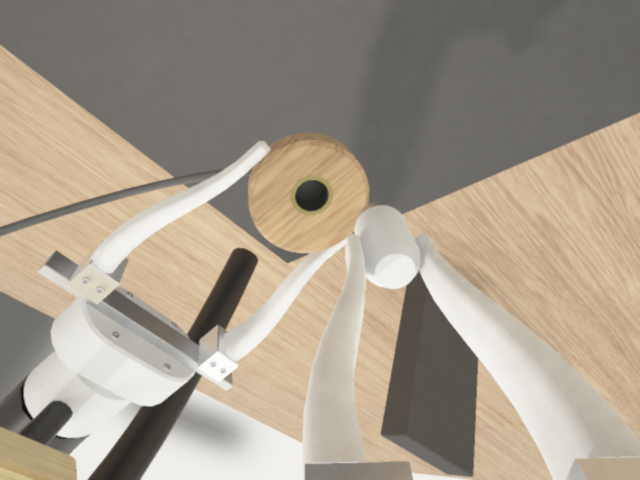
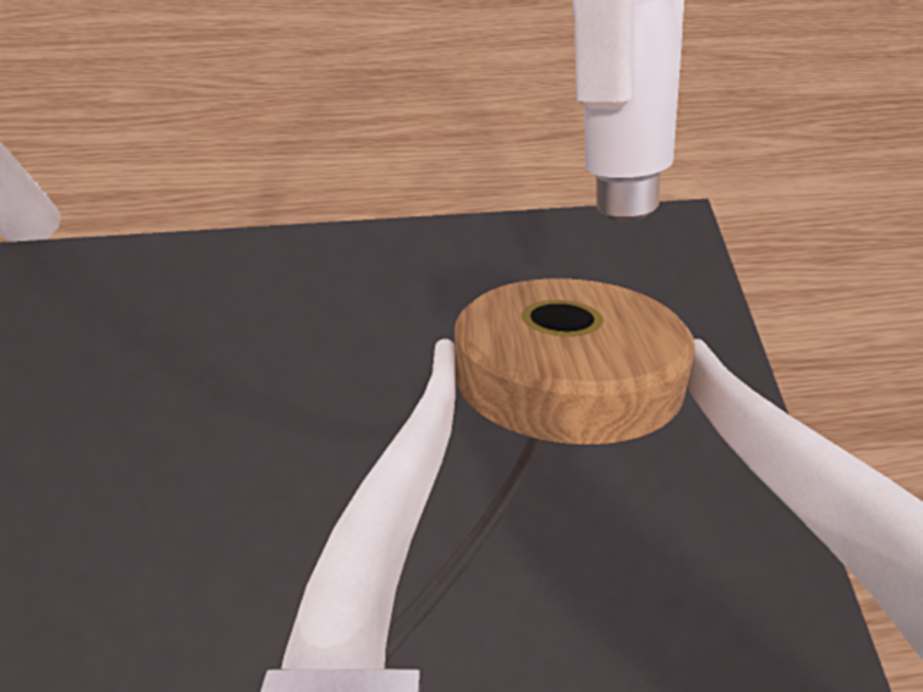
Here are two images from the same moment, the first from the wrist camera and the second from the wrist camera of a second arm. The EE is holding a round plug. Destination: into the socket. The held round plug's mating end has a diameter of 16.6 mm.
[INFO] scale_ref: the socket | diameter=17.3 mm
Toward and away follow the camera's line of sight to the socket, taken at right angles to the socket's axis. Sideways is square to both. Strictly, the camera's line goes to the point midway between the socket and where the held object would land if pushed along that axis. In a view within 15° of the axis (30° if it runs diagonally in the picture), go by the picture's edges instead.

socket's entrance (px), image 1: [311, 195]
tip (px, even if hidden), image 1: [375, 216]
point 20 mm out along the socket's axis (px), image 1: [318, 212]
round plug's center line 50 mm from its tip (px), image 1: [394, 270]
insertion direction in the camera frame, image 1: [-0.17, -0.50, 0.85]
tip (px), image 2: [626, 213]
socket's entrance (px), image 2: [562, 317]
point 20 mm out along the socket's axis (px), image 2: [568, 245]
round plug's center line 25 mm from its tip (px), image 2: [629, 119]
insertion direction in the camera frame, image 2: [0.00, 0.86, 0.51]
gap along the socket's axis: 22.6 mm
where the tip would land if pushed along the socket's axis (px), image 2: [615, 288]
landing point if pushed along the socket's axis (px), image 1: [363, 197]
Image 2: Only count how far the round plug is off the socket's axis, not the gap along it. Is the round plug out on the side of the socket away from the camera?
Yes
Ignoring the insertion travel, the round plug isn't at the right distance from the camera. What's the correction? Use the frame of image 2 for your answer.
Bring it closer to the camera.
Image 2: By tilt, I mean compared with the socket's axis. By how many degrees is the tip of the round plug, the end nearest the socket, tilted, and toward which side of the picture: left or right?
6° to the right
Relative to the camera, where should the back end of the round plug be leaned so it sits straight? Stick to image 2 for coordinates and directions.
Away from the camera
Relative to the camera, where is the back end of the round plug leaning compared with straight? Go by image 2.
Toward the camera
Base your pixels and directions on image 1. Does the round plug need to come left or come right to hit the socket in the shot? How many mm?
Left, 22.8 mm
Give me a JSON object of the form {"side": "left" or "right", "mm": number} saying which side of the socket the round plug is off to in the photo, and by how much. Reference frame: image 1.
{"side": "right", "mm": 22.8}
